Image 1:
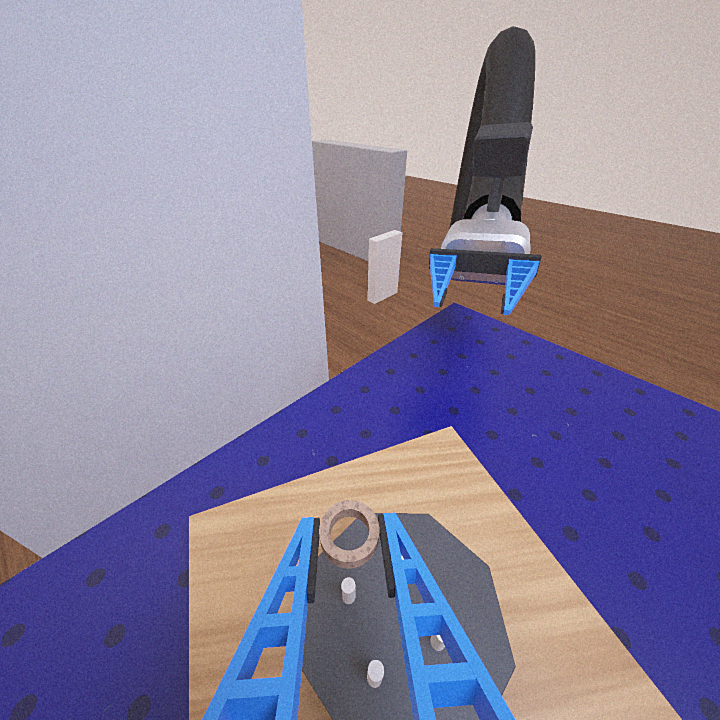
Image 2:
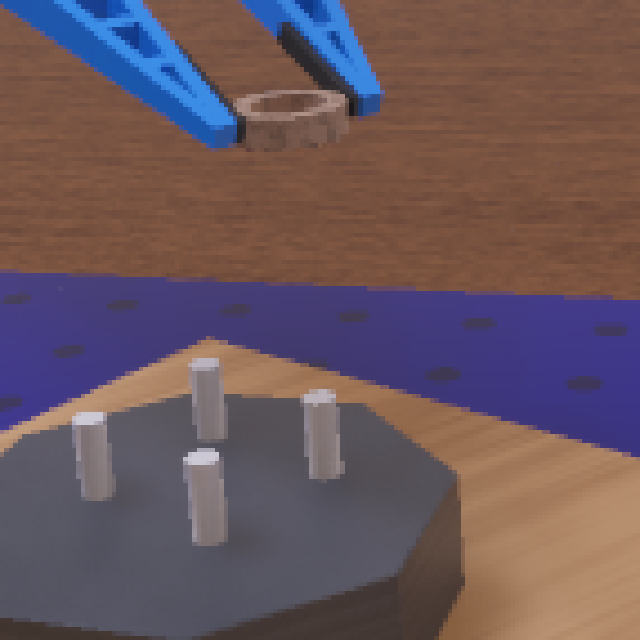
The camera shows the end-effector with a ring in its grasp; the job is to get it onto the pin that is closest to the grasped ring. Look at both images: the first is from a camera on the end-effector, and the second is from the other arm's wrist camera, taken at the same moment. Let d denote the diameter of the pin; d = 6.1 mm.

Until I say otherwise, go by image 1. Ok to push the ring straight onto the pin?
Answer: Yes. It's lined up and straight, so slide it straight on.
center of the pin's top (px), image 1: (348, 585)
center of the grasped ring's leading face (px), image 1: (349, 536)
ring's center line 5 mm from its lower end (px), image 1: (349, 529)
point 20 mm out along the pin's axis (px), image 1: (347, 568)
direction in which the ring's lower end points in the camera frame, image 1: [-0.01, 0.78, 0.63]
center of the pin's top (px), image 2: (319, 397)
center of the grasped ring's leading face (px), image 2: (290, 135)
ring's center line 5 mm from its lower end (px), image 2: (287, 107)
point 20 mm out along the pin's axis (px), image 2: (310, 294)
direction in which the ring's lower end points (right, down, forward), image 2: [0.09, 0.94, 0.32]
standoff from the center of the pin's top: 50 mm
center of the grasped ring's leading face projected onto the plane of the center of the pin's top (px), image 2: (313, 398)
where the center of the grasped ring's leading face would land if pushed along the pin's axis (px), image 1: (351, 585)
